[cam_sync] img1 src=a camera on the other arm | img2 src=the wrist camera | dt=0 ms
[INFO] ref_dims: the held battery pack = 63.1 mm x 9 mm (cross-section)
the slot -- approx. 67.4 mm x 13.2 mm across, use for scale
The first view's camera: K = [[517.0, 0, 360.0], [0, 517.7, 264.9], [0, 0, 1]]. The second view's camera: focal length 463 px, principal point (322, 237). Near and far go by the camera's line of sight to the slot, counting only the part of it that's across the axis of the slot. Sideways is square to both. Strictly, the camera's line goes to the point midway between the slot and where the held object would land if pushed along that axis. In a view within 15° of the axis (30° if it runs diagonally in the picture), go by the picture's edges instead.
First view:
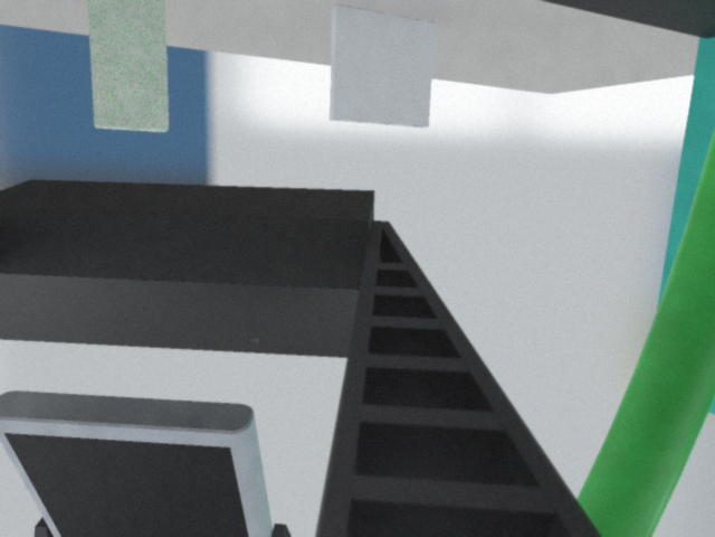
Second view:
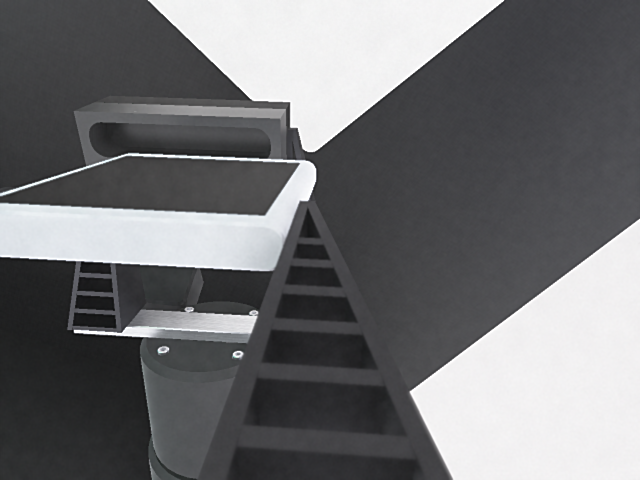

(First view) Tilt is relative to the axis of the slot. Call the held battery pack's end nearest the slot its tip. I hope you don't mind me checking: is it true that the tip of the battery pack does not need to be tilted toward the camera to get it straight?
Yes
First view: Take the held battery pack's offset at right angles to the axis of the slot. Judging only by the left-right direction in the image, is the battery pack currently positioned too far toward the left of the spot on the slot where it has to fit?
Yes
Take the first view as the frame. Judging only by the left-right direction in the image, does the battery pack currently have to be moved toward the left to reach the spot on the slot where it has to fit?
No
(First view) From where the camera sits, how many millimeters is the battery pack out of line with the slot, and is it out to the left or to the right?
18.6 mm, to the left
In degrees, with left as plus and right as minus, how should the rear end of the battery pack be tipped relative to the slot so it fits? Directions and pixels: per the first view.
+4.7°
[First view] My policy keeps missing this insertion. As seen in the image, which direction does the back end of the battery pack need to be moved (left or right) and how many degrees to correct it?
Left, 4.7 degrees
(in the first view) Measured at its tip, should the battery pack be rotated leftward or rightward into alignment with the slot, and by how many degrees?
Rightward, 4.7°
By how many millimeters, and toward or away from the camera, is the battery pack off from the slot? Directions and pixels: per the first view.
8.8 mm away from the camera.
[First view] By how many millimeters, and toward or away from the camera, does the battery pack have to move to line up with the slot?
8.8 mm toward the camera.
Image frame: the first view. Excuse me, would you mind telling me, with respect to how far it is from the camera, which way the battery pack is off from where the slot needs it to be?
Too far from the camera
